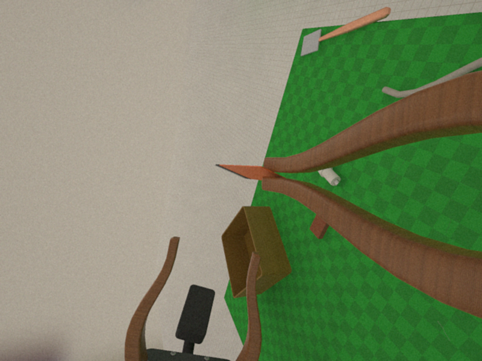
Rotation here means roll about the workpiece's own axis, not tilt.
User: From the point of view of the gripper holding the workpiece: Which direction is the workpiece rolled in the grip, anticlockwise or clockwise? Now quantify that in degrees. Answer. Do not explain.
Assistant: Clockwise, 17°
